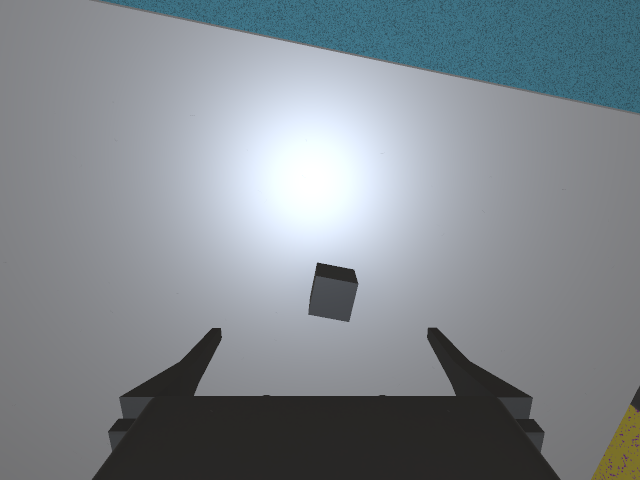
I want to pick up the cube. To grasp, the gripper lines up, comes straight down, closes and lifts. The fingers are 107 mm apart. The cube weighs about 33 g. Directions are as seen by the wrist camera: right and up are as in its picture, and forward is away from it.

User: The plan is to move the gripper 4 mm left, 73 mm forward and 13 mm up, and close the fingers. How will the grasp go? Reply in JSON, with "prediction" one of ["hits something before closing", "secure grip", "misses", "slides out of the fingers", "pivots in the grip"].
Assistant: {"prediction": "misses"}
